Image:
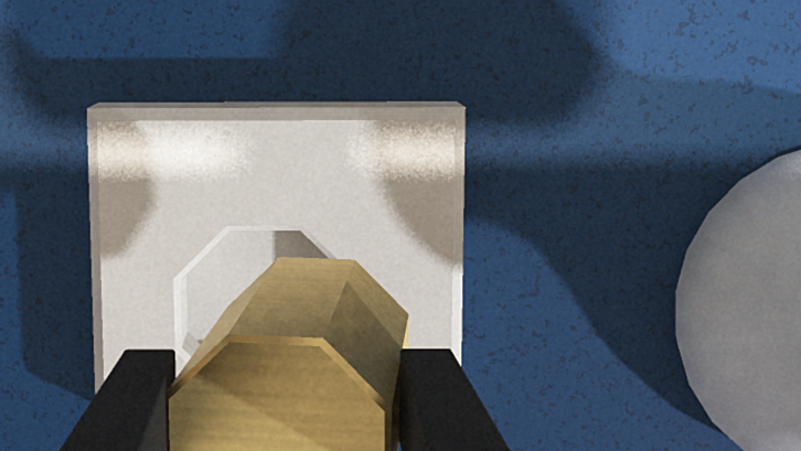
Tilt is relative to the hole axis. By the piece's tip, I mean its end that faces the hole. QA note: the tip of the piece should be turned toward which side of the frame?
Left
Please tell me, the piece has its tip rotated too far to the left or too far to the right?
Too far to the right.
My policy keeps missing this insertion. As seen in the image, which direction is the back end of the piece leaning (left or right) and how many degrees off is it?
Left, 9 degrees
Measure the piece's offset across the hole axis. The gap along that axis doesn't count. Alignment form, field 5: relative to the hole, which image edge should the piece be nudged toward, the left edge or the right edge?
Left edge
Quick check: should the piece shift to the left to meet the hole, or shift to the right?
It should shift to the left.
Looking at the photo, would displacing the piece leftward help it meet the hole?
Yes
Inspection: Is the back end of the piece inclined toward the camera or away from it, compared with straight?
The back end is inclined 2° away from the camera.
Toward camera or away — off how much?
3.5 mm toward the camera.
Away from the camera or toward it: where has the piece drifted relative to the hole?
Toward it
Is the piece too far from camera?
No
